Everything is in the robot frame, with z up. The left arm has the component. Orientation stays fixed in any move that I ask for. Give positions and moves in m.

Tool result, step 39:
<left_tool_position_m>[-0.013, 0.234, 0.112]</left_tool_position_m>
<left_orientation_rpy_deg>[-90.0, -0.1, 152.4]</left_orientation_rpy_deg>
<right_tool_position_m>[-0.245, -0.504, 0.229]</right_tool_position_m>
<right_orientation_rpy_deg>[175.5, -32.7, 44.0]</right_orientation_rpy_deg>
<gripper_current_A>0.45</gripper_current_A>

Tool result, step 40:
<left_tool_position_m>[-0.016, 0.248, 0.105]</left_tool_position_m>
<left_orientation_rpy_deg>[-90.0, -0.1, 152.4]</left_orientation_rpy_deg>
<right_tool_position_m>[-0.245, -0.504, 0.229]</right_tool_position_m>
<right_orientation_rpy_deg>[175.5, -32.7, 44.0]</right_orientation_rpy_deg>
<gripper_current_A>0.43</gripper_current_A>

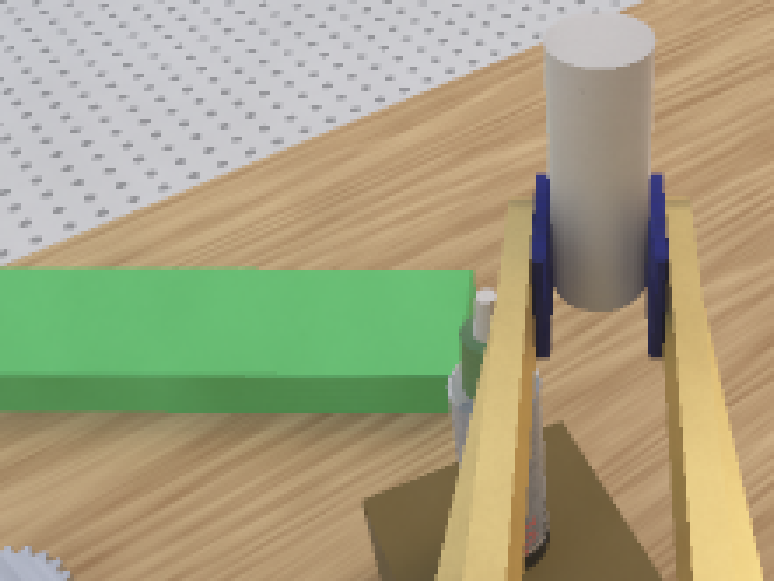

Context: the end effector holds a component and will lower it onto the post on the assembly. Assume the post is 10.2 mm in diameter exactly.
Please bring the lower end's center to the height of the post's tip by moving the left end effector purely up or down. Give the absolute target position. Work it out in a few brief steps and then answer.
Now at [-0.016, 0.248, 0.105]
Move by [0.000, 0.000, -0.009]
x: -0.016 + 0.000 = -0.016
y: 0.248 + 0.000 = 0.248
z: 0.105 - 0.009 = 0.096
=> [-0.016, 0.248, 0.096]
